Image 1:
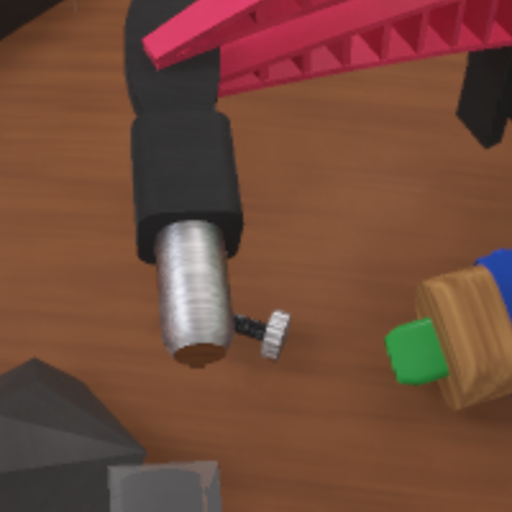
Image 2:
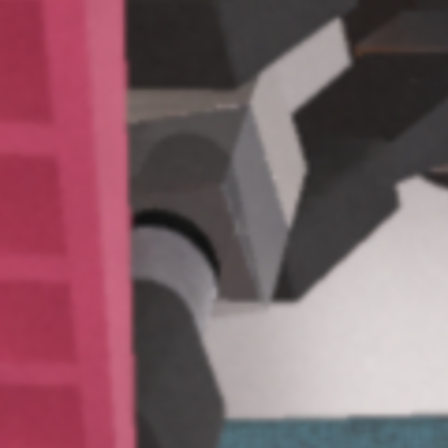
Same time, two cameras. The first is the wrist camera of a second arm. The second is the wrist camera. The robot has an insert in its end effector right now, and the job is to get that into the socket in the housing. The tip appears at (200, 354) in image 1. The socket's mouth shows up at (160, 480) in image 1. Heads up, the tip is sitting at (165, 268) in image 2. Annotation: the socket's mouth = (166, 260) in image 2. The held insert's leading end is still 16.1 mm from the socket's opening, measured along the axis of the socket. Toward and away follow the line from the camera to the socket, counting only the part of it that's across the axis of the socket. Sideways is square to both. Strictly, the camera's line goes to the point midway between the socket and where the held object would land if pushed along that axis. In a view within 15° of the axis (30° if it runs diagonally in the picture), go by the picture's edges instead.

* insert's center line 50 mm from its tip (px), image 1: (173, 80)
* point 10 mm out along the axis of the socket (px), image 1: (156, 411)
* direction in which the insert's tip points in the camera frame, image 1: [0.06, 0.92, -0.38]
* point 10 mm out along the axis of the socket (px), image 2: (149, 307)
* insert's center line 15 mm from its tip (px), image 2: (135, 348)
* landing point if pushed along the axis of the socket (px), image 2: (192, 193)
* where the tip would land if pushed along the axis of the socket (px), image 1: (209, 467)

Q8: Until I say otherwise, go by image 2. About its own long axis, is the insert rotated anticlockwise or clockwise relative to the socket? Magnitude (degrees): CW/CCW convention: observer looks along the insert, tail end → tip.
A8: 0°

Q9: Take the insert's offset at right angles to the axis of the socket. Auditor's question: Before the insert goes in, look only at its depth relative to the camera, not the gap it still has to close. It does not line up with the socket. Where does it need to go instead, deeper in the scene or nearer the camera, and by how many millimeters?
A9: Deeper in the scene, 8.0 mm

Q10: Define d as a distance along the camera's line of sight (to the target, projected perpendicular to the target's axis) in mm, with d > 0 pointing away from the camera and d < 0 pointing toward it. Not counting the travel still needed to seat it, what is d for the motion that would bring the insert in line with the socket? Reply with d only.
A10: 8.0
